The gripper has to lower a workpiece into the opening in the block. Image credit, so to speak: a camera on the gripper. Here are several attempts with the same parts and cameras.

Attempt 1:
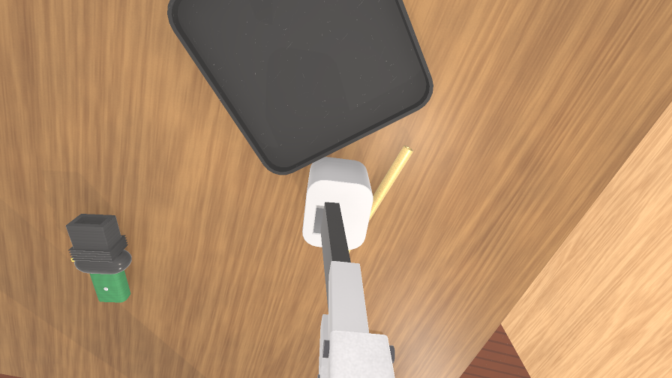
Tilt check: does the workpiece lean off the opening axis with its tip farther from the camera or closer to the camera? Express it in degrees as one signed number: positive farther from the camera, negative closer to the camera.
-4
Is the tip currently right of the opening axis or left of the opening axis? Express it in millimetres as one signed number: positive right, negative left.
5.1
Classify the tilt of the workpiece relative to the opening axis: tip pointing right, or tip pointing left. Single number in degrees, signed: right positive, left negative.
-5
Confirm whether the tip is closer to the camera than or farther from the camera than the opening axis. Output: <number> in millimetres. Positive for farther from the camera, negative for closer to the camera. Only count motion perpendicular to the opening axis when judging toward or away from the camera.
-15.7
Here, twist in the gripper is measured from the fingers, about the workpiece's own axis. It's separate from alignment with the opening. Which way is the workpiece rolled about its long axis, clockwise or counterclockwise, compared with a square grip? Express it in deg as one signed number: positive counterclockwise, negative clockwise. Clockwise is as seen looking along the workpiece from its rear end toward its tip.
0
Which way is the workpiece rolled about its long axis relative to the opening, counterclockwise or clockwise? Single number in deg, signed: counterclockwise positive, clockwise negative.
0
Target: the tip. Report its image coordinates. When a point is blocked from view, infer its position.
(329,216)
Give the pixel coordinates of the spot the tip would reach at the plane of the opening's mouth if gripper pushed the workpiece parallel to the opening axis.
(329,200)
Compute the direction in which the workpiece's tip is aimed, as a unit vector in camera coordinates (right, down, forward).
[-0.10, -0.51, 0.86]

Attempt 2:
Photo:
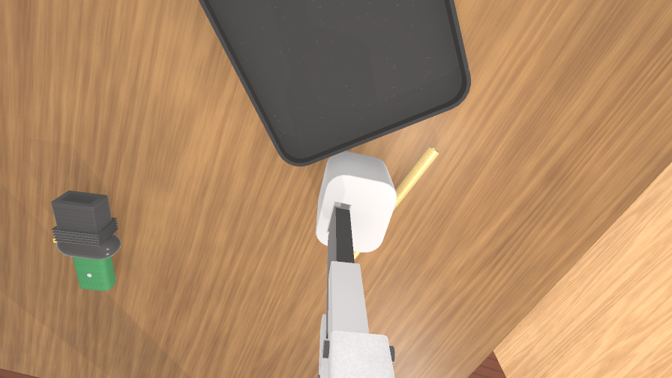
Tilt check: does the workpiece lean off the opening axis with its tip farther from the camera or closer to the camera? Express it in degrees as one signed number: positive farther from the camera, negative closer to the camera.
0
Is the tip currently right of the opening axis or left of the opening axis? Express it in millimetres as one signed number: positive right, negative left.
0.0
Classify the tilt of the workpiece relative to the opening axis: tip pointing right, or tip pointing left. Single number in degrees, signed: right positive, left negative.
0
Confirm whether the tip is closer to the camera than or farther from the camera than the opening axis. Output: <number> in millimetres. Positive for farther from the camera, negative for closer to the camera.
0.0
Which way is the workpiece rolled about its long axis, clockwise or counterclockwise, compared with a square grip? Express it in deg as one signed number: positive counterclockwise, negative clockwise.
-5
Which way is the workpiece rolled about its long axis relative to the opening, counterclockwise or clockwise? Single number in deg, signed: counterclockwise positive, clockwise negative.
0
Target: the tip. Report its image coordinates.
(338,222)
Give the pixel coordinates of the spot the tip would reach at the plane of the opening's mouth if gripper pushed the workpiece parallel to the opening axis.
(338,218)
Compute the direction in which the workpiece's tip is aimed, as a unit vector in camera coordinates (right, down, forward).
[-0.01, -0.45, 0.89]

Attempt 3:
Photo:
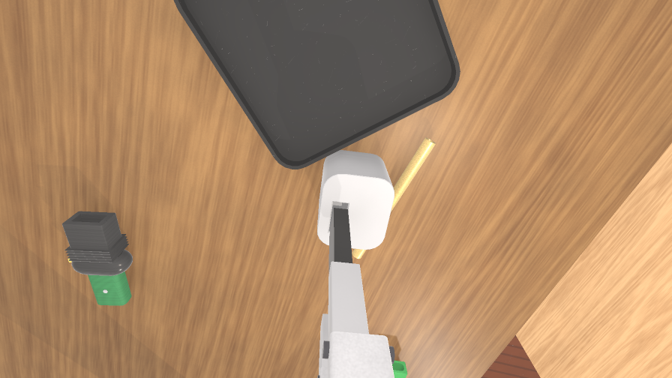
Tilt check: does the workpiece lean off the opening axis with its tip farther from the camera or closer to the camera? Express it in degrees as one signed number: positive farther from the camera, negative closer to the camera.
0
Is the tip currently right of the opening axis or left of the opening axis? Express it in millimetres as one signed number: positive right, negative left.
0.0
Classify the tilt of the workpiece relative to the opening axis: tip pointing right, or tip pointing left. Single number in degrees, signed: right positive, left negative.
0
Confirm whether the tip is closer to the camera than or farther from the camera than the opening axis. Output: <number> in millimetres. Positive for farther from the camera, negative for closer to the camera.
0.0
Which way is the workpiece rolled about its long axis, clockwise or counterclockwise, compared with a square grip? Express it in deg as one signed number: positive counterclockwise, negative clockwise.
0
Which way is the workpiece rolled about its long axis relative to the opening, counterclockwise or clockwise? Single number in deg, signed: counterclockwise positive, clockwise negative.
0
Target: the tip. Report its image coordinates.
(338,222)
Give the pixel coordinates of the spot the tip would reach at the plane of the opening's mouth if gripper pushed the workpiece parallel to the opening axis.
(338,218)
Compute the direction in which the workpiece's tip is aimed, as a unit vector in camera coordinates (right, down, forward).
[-0.01, -0.45, 0.89]
